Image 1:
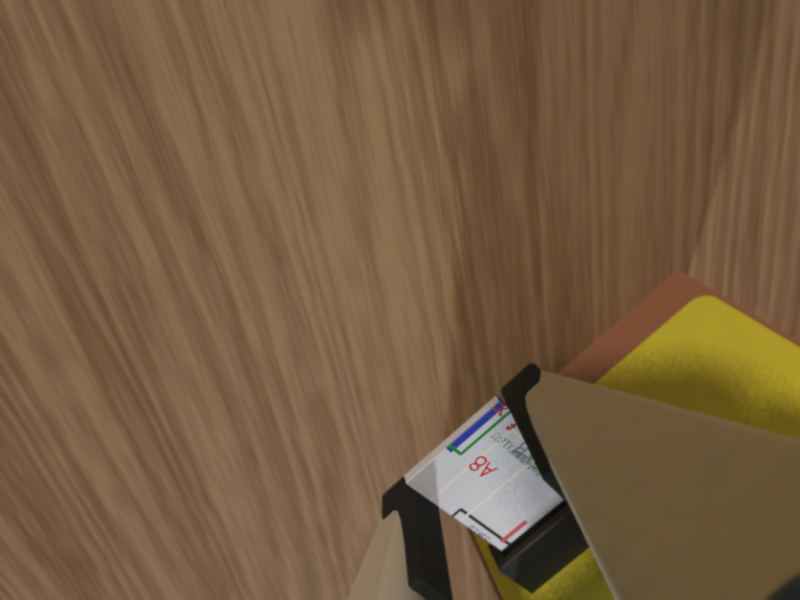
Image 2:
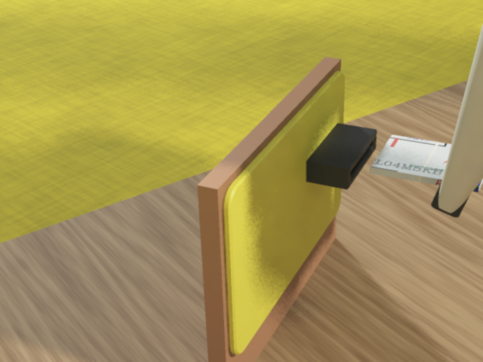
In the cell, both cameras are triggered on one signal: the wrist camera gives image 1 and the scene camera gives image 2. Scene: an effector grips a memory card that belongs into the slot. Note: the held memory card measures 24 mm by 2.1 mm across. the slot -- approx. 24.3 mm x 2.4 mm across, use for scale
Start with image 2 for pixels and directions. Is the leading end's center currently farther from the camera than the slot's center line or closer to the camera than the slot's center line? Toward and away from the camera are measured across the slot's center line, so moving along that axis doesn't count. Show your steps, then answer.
Image 2: leading end at (381, 153), slot at (363, 158)
Image 1: leading end at (542, 512), slot at (540, 517)
Let g be the gap along the axis, d the offset away from image 2's camera, and s the offset downward in image 2
s ≈ -2.6 mm
In image 2 it looks 5.1 mm out along the axis: 0.97 g + 0.25 d = 5.1
In image 1 it looks -1.0 mm across the axis (down is positive): 0.7 d - 0.71 s = -1.0
Solving: g = 6.3 mm, d = -4.1 mm
=> Closer
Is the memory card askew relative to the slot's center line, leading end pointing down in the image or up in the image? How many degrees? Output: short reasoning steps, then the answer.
Leading end at (381, 153)
20 mm back along its center line: (445, 164)
If it were straight, that would be at (445, 164)
The difference has a component of 0.4 px up in the image
At about 3.33 px/mm, that's 0.4 / 3.33 = 0.1 mm
Its back end leans asin(0.1 / 20) = 0° that way
=> 0°
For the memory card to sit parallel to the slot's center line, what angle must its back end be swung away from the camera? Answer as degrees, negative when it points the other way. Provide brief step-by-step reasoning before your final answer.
If it were straight, the memory card would be seen about 77° from end-on
It's seen about 77° from end-on
Its back end leans 77 - 77 = 0°
=> 0
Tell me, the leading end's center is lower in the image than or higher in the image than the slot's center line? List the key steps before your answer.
Leading end at (381, 153), slot at (363, 158)
Gap along the axis ≈ 6.3 mm
Pushed straight in, it lands at (361, 149)
Its miss has a component of 8.3 px up in the image
Scale that way ≈ 3.18 px/mm
Offset = 8.3 / 3.18 = 2.6 mm
=> Higher
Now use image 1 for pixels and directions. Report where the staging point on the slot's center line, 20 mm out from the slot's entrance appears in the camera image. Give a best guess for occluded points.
(489, 475)
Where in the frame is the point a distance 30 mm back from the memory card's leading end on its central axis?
(457, 444)
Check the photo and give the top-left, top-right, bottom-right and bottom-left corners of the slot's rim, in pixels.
(498, 546), (579, 479), (585, 486), (502, 555)
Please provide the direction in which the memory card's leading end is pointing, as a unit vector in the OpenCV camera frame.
[0.65, 0.60, 0.47]
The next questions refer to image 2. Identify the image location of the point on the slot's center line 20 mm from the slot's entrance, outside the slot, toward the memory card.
(425, 169)
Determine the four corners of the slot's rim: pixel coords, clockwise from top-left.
(374, 139), (374, 145), (351, 179), (351, 172)
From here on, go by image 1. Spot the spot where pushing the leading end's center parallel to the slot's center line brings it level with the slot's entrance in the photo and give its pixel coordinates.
(557, 525)
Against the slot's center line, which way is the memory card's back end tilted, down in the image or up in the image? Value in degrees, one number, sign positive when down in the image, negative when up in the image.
+1
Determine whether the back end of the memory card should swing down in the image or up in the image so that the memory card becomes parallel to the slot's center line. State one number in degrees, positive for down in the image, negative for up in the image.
-1
